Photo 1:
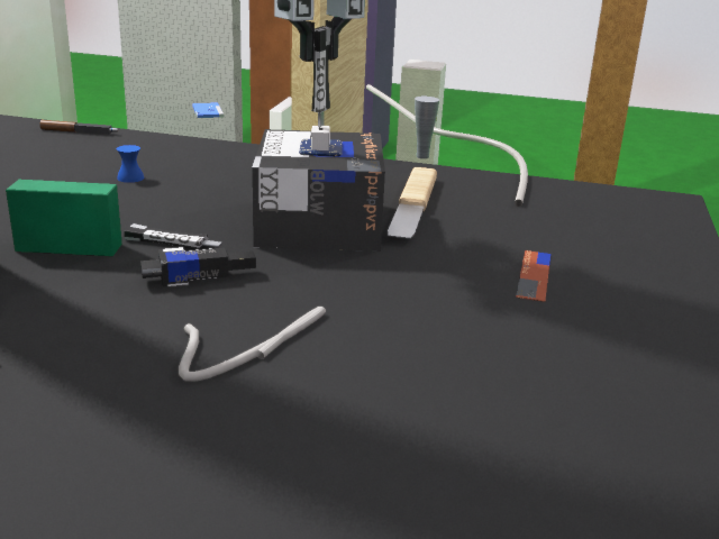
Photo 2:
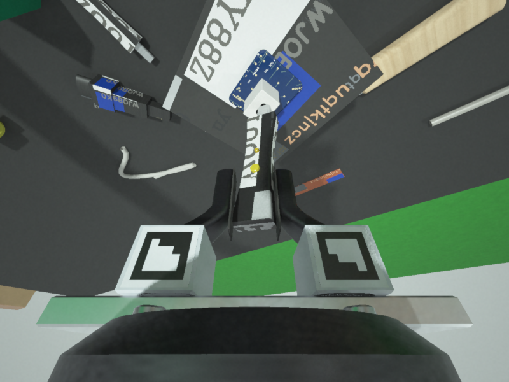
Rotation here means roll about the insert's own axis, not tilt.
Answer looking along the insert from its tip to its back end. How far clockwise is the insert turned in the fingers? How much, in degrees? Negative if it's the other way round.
21

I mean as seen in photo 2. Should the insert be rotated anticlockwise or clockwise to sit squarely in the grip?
Clockwise
